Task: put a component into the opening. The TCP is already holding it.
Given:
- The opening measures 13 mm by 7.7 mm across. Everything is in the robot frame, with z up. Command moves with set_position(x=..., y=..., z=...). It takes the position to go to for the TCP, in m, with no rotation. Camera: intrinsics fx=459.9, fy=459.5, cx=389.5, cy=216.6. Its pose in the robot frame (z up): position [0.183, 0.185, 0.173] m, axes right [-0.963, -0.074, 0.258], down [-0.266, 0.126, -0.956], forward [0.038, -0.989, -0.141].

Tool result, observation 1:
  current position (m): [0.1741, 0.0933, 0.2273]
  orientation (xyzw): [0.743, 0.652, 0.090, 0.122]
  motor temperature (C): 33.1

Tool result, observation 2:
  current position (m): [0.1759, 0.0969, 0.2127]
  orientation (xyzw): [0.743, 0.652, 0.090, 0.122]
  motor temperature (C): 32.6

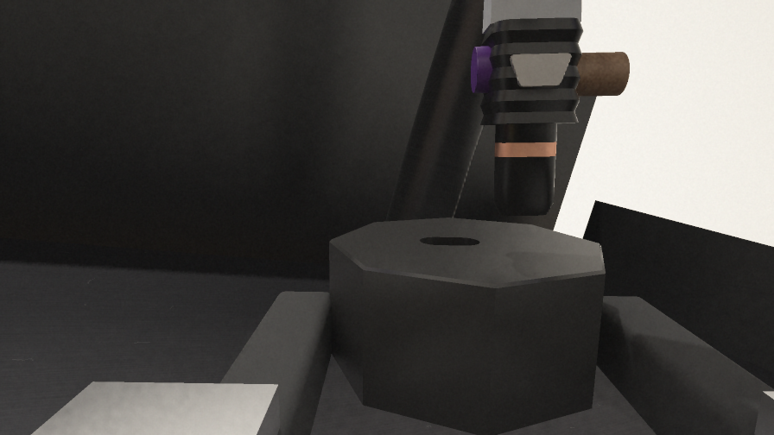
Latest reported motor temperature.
32.6 C

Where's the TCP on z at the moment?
0.2127 m

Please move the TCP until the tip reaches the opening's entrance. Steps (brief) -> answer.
Now at [0.1759, 0.0969, 0.2127]
Move by [0.0114, -0.0074, -0.0103]
x: 0.1759 + 0.0114 = 0.1873
y: 0.0969 - 0.0074 = 0.0895
z: 0.2127 - 0.0103 = 0.2024
Answer: set_position(x=0.1873, y=0.0895, z=0.2024)

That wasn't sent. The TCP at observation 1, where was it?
[0.1741, 0.0933, 0.2273]

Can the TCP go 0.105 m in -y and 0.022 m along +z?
set_position(x=0.1759, y=-0.0081, z=0.2347)
